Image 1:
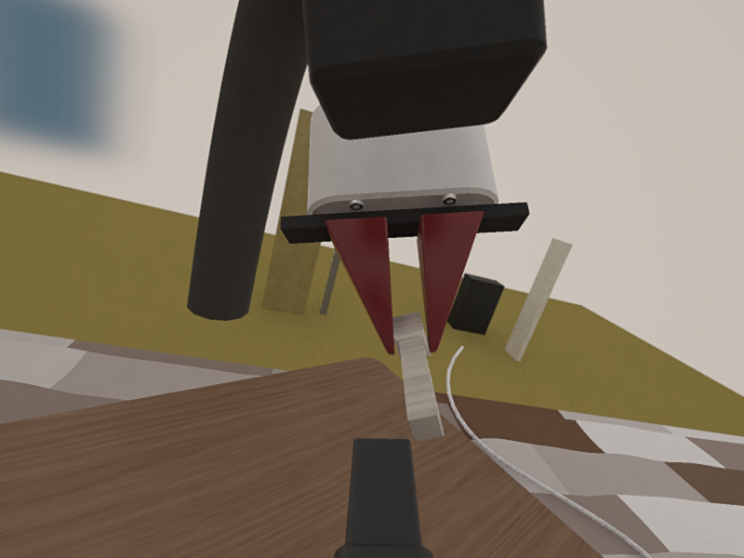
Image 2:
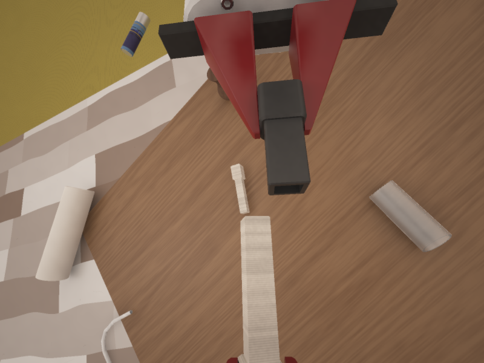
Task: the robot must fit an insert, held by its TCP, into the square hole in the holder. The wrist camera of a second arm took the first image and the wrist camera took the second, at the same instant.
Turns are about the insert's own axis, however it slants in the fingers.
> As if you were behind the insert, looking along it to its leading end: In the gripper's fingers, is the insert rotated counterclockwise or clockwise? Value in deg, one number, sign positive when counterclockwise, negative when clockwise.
-12
